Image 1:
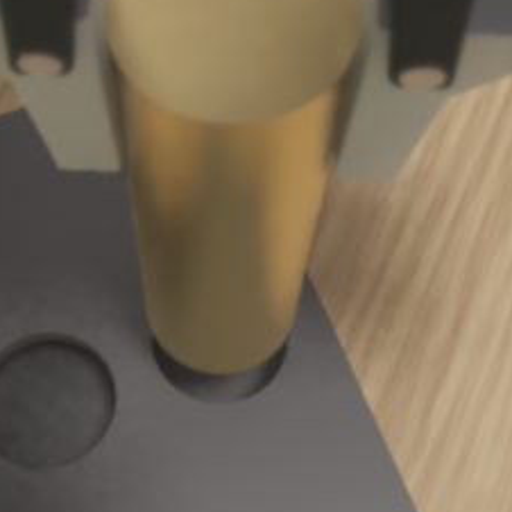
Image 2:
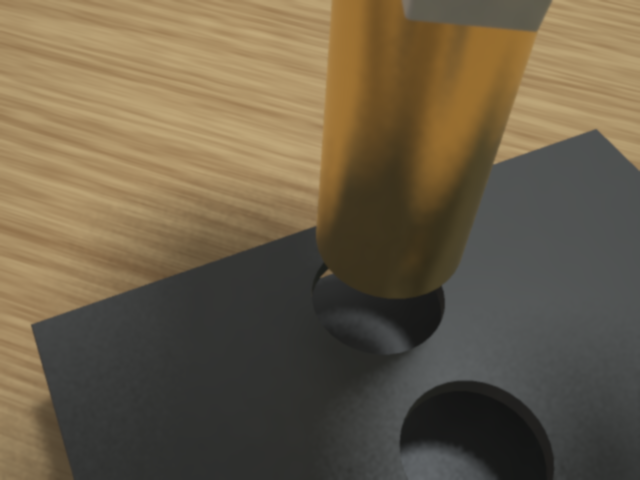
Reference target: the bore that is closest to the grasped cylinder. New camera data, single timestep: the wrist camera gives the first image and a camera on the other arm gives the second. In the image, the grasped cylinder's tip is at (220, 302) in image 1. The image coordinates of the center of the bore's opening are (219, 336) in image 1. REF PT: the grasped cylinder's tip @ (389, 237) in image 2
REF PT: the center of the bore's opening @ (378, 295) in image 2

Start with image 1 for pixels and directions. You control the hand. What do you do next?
It's lined up and straight, so slide it straight in.
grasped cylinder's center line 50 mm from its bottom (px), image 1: (225, 184)
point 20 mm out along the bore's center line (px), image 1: (220, 303)
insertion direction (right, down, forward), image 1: [0.01, 0.40, 0.92]
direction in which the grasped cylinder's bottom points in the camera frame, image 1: [0.01, 0.40, 0.92]
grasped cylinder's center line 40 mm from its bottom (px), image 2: (421, 73)
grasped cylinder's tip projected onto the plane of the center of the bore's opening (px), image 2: (378, 295)
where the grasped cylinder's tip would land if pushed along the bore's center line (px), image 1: (219, 336)
